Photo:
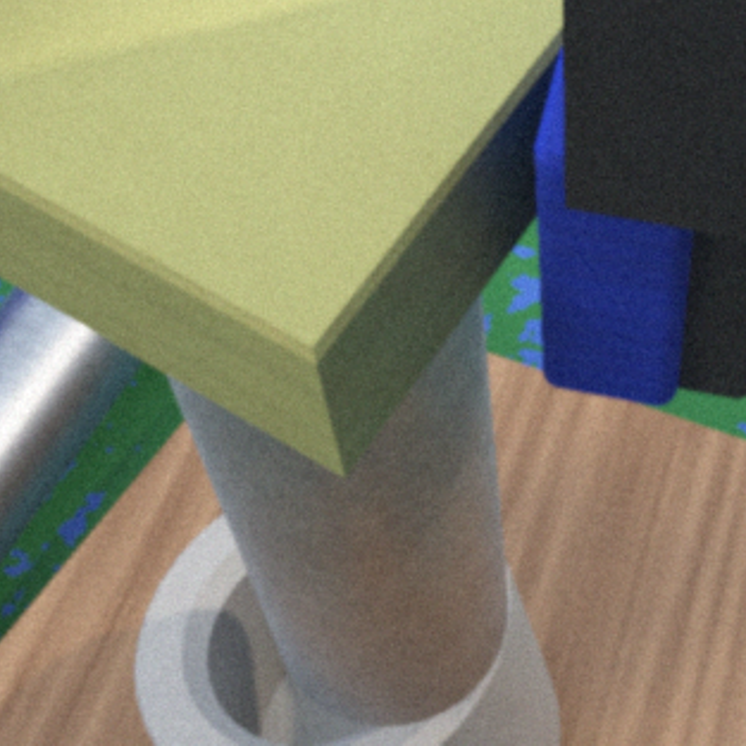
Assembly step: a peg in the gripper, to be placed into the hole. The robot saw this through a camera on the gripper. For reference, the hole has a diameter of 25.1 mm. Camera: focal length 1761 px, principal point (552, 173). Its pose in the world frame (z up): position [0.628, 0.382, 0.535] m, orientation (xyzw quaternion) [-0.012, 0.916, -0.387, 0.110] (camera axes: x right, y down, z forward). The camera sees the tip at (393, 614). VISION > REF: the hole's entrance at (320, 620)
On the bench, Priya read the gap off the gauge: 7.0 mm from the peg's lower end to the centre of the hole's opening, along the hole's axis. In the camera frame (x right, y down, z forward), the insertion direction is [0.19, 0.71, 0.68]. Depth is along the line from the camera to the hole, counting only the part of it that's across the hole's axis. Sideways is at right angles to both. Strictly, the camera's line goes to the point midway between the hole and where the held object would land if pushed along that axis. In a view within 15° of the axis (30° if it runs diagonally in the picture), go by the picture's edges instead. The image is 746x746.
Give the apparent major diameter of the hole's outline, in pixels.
255 px
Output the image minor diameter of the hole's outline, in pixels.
200 px
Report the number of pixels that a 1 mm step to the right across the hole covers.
10.2
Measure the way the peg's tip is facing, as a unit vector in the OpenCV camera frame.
[0.01, 0.57, 0.82]
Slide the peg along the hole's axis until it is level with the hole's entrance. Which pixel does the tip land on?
(411, 653)
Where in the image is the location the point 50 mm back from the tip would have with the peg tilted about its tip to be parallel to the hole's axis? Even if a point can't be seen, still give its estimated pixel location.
(227, 260)
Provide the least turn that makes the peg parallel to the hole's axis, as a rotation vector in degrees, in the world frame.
[11, 11, 0]
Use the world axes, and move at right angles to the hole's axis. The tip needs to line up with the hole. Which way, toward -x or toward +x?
+x
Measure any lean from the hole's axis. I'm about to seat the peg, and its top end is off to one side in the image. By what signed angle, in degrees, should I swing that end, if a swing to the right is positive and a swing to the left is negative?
-3.7°
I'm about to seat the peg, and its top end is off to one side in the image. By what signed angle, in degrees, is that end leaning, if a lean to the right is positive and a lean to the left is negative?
3.7°
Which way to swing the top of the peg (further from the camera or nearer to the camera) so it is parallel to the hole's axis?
Further
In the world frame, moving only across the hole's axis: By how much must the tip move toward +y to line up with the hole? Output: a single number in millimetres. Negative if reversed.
-3.7
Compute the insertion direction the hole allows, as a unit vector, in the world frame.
[0.00, 0.00, -1.00]
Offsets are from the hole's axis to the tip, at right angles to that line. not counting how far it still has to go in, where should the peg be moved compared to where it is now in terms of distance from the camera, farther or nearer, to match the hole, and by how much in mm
farther, 8.7 mm
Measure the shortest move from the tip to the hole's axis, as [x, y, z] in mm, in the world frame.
[10.2, -3.7, 0.0]
